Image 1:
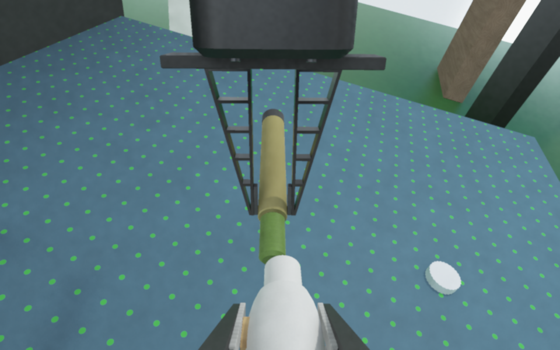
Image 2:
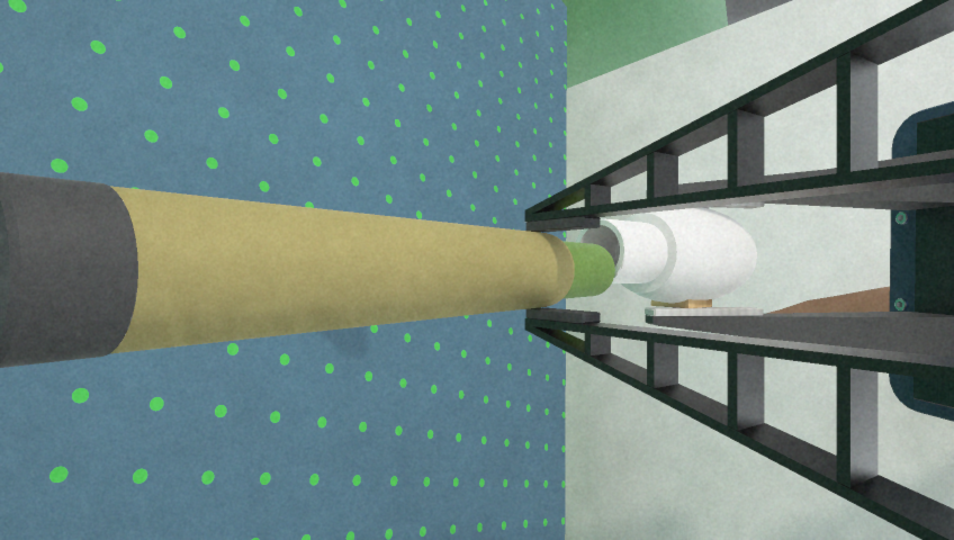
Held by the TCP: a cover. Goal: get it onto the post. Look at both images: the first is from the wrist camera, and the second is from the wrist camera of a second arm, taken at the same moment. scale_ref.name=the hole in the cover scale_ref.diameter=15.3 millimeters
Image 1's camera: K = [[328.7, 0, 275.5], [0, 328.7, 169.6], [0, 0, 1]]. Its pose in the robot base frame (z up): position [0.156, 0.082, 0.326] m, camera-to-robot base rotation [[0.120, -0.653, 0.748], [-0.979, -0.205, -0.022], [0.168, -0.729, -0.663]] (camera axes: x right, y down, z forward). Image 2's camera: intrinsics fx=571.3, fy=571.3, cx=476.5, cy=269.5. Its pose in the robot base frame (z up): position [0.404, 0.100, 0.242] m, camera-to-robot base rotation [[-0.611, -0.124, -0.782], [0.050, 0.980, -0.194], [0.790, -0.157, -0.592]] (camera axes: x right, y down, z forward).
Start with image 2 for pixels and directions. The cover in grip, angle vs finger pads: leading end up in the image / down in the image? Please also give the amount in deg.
0°
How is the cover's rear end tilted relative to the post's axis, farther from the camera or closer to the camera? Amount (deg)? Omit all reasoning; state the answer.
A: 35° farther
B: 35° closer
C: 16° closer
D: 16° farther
C
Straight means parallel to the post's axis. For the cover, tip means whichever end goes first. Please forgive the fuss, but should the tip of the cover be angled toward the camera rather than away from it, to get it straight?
Yes
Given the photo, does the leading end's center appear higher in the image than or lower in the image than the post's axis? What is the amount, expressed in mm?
higher, 5.4 mm
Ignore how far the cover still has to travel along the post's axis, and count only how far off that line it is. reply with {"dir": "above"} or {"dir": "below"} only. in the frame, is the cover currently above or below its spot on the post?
{"dir": "above"}
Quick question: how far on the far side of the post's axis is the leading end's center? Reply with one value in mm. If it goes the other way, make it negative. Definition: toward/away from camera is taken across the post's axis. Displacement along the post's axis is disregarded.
0.5
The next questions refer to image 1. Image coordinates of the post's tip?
[272, 260]
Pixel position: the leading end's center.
[282, 268]
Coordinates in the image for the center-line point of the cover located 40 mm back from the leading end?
[284, 336]
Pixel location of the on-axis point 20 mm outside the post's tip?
[272, 296]
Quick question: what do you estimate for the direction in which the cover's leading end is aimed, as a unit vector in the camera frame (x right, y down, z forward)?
[0.00, -0.45, 0.89]
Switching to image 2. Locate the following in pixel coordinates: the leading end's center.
[598, 251]
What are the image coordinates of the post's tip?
[593, 269]
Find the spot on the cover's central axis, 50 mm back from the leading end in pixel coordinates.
[694, 255]
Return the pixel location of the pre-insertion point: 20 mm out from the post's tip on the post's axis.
[619, 269]
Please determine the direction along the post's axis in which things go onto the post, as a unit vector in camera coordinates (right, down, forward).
[-0.58, 0.00, -0.81]
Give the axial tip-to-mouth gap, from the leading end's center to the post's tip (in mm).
4.5 mm
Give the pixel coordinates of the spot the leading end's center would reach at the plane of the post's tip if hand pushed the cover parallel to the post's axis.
[592, 250]
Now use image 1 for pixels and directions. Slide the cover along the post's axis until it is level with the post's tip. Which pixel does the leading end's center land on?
[282, 261]
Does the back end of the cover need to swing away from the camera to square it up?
Yes
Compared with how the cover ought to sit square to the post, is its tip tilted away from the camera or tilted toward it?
Away from the camera
